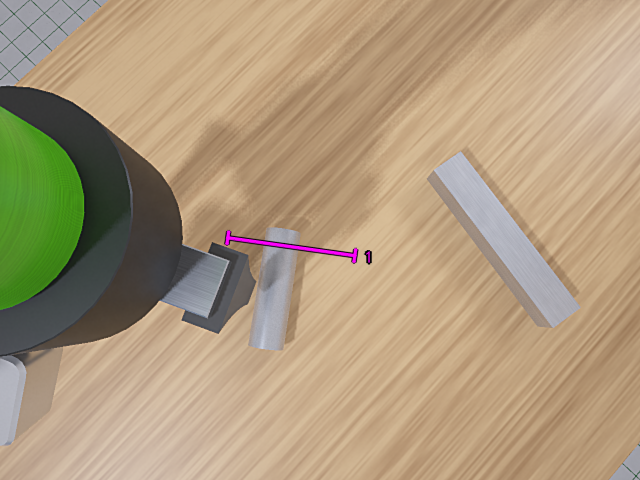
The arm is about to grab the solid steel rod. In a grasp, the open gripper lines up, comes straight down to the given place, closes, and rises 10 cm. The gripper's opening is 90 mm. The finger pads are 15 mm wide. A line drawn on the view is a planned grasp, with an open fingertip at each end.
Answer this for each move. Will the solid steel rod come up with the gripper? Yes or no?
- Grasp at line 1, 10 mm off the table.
Yes
